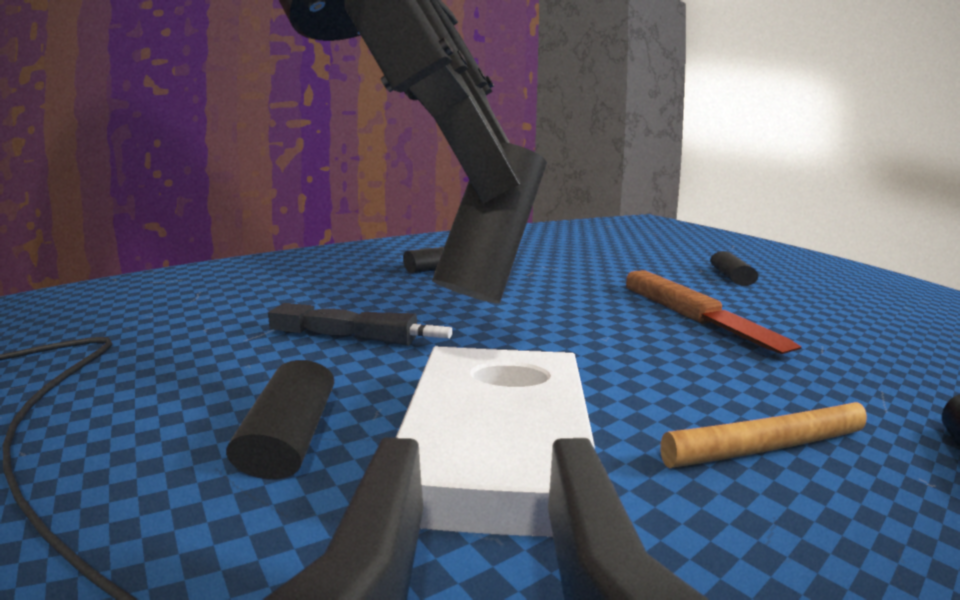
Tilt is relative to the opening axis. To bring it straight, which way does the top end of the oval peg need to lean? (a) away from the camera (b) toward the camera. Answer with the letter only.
b

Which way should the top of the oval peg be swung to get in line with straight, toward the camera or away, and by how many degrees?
Toward the camera, 26°

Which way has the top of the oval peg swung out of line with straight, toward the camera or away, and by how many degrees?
Away from the camera, 26°

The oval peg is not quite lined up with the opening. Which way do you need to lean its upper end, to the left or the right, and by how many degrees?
To the left, 17°

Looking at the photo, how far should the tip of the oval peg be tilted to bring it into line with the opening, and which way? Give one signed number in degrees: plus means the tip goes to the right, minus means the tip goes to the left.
17°

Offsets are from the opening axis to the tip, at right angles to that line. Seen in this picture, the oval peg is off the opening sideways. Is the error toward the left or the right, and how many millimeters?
Toward the left, 13.4 mm
